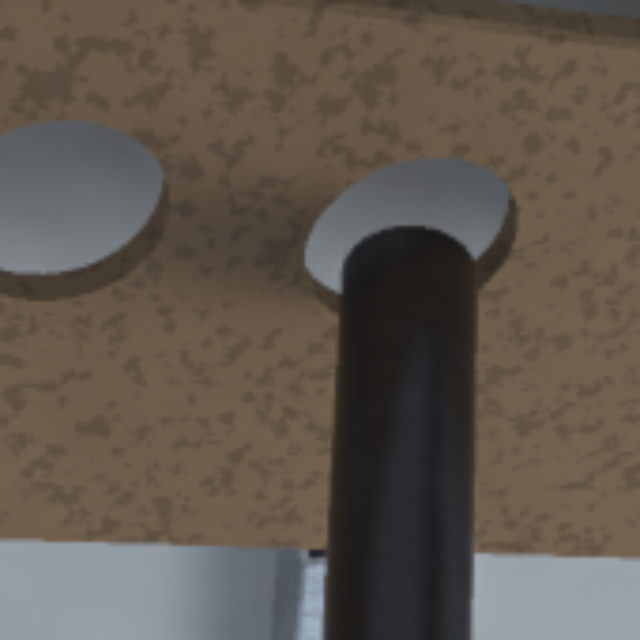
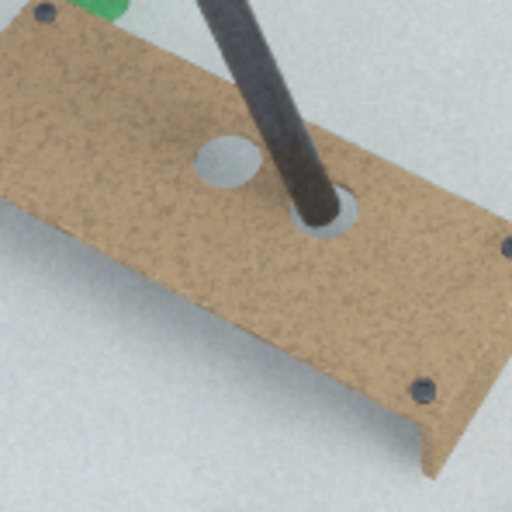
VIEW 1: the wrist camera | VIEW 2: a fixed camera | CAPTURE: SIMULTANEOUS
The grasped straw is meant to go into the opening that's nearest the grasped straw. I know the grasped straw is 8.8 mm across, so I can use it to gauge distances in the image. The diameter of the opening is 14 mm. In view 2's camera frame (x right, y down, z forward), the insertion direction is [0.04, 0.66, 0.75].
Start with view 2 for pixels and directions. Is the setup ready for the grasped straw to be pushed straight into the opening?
No. Swing the grasped straw's back end 14 degrees to the right and 6 degrees toward the viewer, pivoting on its leading end. Then guide it straight in.
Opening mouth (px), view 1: (411, 244)
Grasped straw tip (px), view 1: (409, 278)
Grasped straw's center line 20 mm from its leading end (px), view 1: (400, 525)
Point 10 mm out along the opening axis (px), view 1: (448, 363)
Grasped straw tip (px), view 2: (320, 209)
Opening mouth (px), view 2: (324, 208)
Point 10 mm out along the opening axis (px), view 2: (322, 180)
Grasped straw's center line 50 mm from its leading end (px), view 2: (245, 50)
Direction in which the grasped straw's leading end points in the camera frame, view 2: [0.28, 0.69, 0.66]
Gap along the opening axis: 1.5 mm
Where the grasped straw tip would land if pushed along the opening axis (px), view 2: (320, 213)
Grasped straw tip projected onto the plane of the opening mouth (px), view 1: (404, 261)
